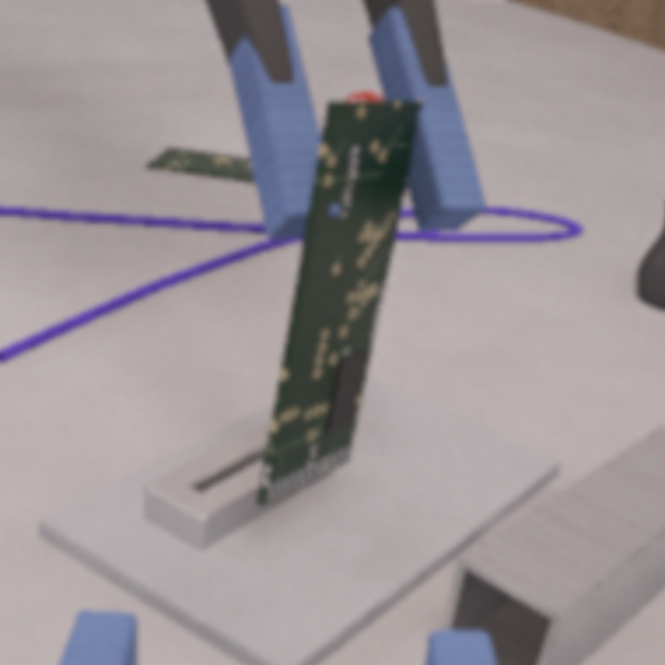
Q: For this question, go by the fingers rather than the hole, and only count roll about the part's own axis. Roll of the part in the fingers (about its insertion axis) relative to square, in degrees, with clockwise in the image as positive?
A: -30°
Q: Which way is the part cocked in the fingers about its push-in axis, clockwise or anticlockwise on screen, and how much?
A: anticlockwise, 30°
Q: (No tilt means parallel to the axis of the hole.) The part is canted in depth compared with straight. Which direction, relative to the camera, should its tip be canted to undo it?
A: Away from the camera
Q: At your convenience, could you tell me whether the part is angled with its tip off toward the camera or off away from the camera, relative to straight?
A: Toward
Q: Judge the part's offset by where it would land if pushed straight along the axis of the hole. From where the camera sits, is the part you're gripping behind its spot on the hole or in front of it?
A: In front
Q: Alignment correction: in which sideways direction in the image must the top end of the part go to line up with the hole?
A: Left
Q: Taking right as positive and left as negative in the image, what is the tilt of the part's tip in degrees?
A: -3°
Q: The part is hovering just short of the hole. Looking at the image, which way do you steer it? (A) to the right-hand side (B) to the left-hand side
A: B
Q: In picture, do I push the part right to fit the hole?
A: No
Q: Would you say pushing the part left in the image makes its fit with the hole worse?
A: No
